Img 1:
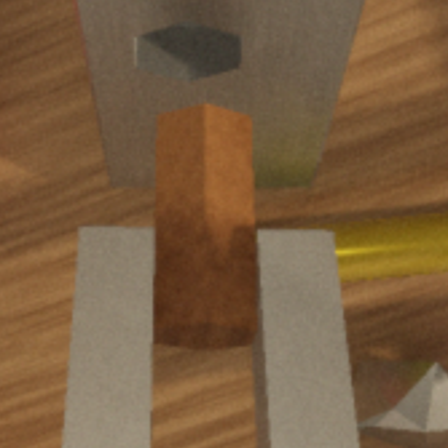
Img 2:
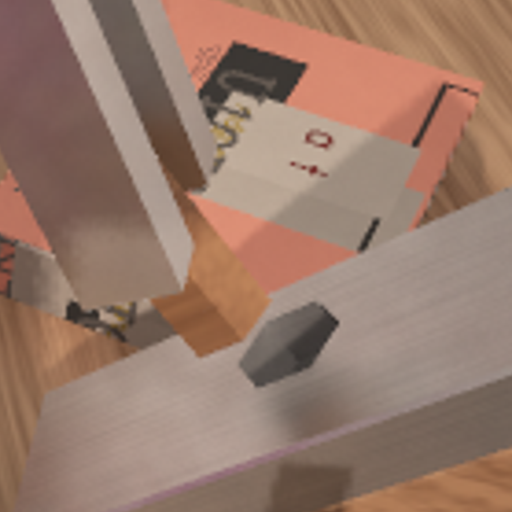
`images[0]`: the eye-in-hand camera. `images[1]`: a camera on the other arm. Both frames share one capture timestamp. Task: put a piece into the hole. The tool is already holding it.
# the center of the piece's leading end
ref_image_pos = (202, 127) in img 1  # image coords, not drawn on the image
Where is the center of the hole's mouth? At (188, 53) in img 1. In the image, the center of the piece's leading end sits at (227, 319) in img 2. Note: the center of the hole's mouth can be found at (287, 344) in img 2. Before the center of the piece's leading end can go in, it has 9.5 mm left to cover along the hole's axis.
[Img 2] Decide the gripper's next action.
Twist the piece 2 deg counterclockwise, as seen from its rear end. Move the piece 4.3 mm right. Then guide it straight in.

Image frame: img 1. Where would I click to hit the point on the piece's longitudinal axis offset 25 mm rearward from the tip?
(203, 305)

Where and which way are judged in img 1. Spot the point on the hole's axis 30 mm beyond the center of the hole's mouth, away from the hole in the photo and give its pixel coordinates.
(187, 261)

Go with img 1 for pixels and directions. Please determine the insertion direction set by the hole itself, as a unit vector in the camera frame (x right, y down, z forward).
[0.03, -0.90, 0.43]

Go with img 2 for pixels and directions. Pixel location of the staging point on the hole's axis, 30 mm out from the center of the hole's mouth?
(170, 198)

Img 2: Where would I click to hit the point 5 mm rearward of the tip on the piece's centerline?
(207, 296)

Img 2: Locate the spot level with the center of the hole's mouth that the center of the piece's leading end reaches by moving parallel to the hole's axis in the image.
(262, 362)

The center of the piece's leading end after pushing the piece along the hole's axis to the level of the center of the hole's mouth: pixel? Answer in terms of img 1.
(202, 66)
